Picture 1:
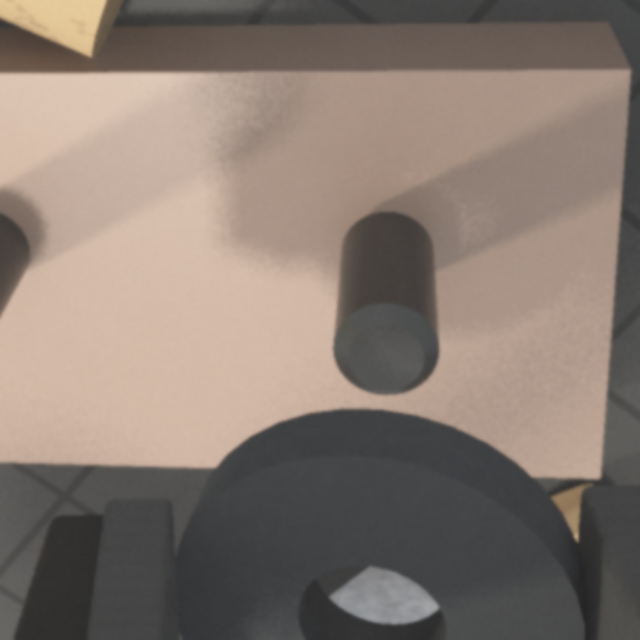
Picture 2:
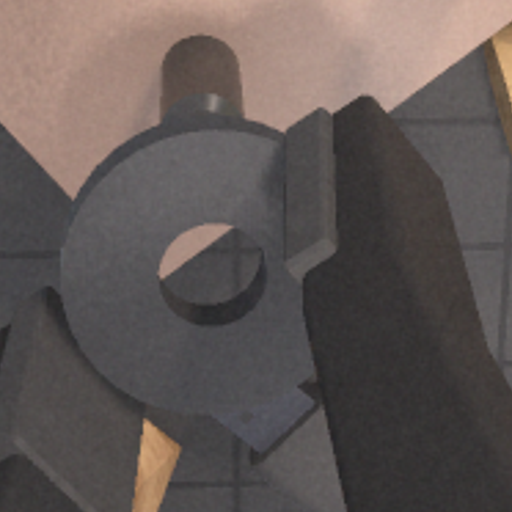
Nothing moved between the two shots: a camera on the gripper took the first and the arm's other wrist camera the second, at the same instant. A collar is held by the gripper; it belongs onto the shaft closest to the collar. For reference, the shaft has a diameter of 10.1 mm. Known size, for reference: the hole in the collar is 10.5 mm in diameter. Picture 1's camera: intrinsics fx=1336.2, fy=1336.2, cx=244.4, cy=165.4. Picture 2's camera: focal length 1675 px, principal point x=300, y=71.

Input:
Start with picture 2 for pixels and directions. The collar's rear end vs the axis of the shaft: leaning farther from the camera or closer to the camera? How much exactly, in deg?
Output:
6 degrees closer
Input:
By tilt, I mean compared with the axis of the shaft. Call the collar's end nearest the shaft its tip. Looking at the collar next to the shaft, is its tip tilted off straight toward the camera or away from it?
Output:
Its tip is tilted off away from the camera.
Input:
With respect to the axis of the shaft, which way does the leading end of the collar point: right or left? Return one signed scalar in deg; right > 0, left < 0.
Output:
-4
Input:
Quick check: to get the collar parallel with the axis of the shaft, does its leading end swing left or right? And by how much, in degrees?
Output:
4 degrees right
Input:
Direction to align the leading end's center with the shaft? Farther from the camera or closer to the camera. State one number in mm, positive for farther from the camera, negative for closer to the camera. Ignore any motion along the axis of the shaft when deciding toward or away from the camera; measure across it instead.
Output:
0.0
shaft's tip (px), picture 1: x=385, y=358
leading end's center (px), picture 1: x=381, y=569
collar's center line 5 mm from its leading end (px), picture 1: x=372, y=618
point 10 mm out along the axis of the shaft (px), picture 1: x=385, y=418
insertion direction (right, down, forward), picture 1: [0.10, -0.39, 0.91]
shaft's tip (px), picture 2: x=203, y=138
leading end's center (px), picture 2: x=208, y=255
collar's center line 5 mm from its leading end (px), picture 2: x=212, y=273
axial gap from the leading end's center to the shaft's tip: 29.7 mm
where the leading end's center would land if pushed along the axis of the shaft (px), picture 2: x=203, y=138
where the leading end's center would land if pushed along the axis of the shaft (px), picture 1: x=385, y=357
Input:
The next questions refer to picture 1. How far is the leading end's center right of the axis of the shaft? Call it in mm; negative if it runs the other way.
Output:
-0.1
